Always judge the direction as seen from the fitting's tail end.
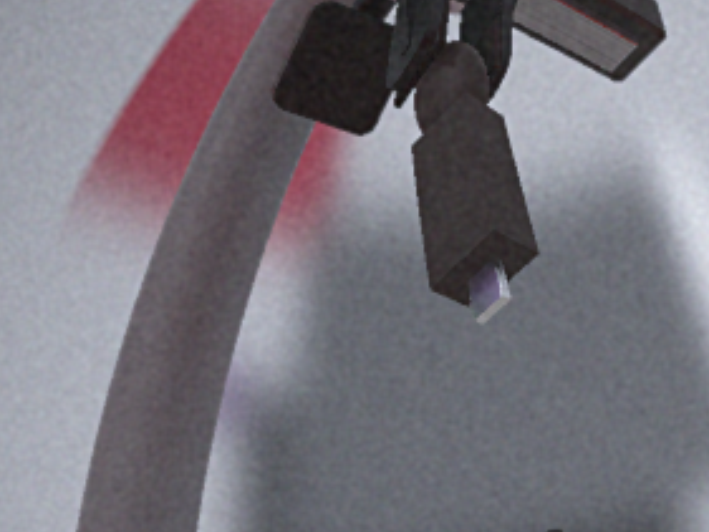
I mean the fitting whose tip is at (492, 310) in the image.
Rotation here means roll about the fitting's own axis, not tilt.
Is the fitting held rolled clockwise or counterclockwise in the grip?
counterclockwise
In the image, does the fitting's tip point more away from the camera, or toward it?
toward
